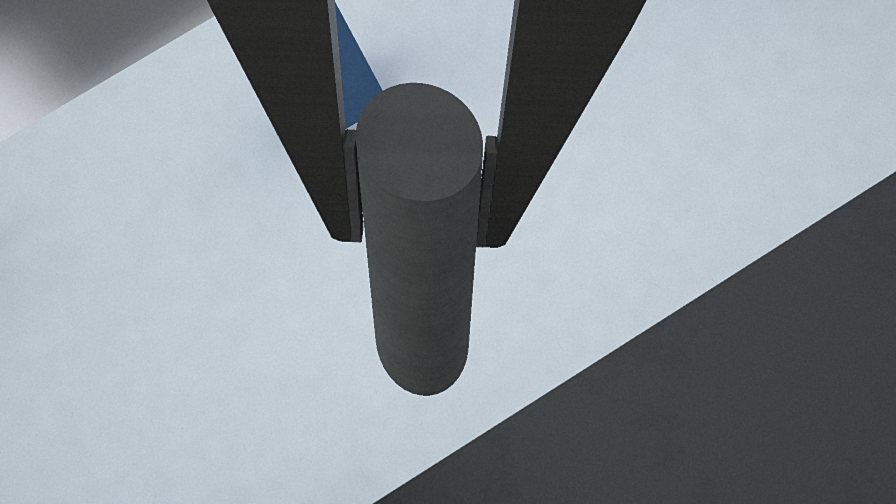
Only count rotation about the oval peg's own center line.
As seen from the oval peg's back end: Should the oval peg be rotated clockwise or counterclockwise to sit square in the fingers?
clockwise
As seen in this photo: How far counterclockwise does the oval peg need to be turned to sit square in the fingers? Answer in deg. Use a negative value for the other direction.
-8
